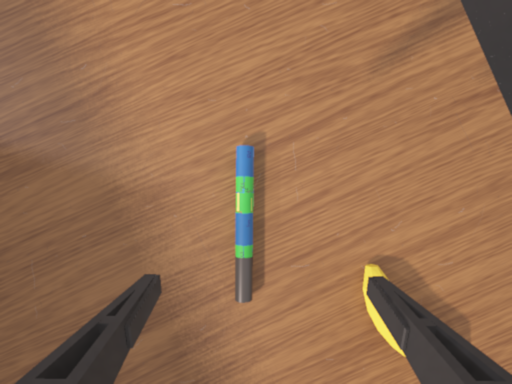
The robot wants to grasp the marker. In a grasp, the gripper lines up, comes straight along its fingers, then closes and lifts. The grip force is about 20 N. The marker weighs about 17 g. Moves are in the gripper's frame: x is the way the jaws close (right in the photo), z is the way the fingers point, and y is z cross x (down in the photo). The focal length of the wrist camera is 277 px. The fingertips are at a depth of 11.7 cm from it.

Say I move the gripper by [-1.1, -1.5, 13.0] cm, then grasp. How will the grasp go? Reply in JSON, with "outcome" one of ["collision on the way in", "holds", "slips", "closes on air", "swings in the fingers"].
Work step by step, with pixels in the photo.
Open fingertips: [195, 179] and [296, 180]
Their height above the table: 2.3 cm
Way in: clear.
Between the pads: nothing. They close 0.6 cm short of it.
Answer: {"outcome": "closes on air"}

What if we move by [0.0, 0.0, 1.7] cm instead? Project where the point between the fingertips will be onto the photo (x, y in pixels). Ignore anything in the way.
[263, 263]

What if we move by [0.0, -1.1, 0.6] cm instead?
[264, 252]

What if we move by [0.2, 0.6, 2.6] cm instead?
[265, 265]

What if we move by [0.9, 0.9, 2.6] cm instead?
[279, 271]

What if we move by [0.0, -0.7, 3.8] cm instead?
[262, 232]

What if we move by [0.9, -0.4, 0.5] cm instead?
[283, 269]
